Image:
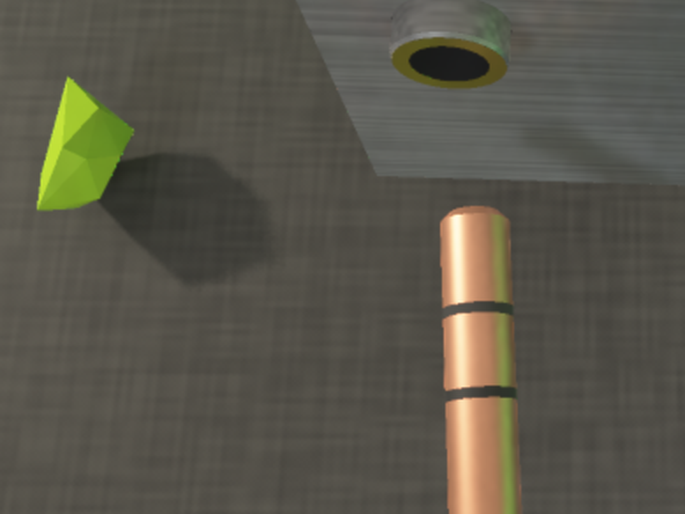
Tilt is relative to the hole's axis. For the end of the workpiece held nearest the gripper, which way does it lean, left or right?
right

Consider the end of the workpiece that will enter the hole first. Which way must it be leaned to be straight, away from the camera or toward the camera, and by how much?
Away from the camera, 3°

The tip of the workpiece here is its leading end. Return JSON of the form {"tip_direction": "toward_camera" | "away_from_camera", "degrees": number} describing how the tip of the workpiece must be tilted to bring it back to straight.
{"tip_direction": "away_from_camera", "degrees": 3}

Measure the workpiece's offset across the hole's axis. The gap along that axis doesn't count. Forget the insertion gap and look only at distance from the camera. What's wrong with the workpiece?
Too far from the camera.

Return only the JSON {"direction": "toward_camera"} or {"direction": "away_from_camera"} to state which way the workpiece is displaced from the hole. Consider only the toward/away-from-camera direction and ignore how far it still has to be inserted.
{"direction": "away_from_camera"}

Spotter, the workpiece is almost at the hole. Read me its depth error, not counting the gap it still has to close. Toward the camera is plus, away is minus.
-15 mm

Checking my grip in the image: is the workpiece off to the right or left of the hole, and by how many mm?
Right, 3 mm
